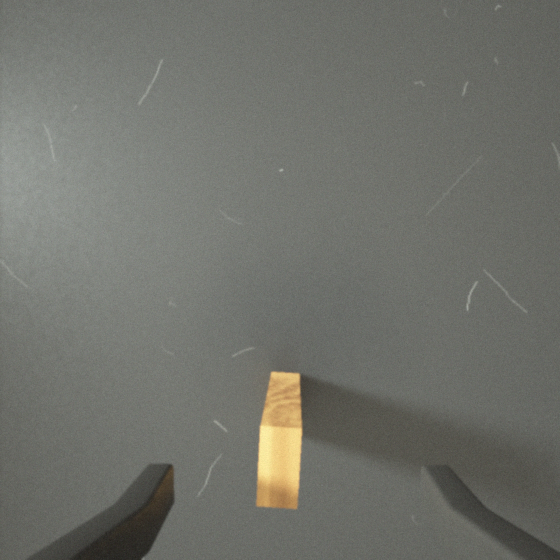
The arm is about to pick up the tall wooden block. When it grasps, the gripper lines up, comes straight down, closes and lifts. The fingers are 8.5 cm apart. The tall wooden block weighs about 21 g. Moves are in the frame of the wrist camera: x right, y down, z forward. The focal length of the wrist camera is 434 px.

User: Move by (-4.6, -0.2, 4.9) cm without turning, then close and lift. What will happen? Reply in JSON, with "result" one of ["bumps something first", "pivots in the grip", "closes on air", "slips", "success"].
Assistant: {"result": "bumps something first"}
